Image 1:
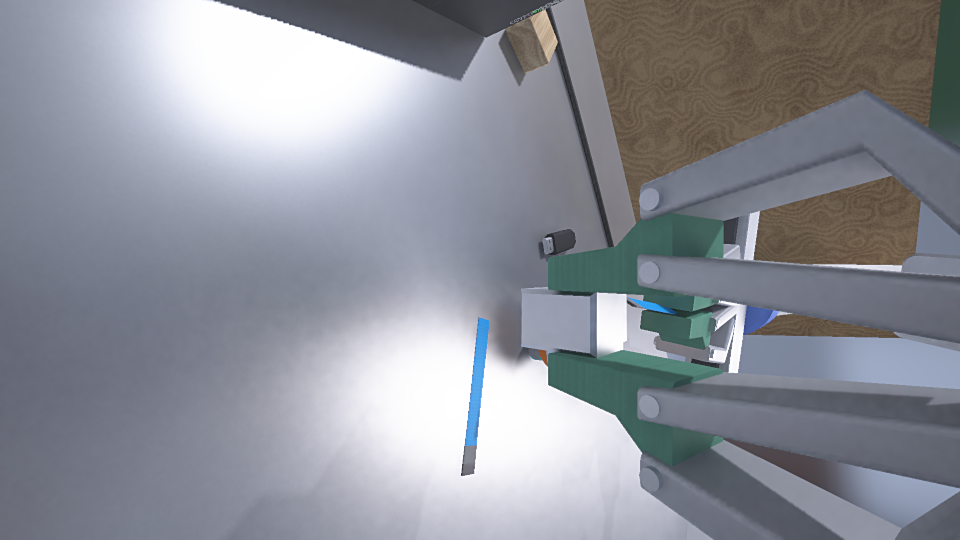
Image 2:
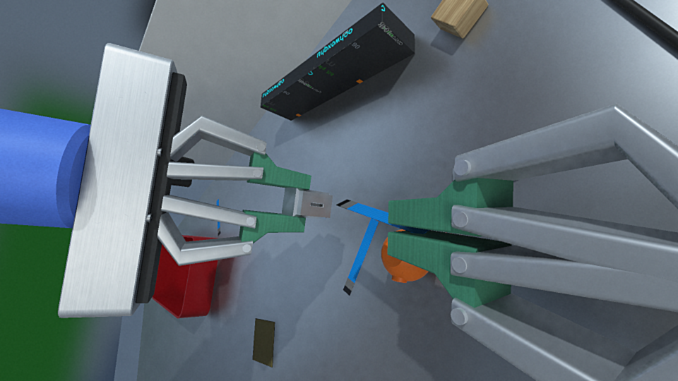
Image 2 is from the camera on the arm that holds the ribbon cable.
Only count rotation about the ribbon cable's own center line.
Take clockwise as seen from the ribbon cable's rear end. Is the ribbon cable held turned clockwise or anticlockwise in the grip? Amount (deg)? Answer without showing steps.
Anticlockwise, 23°

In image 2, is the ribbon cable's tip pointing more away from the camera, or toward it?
Away
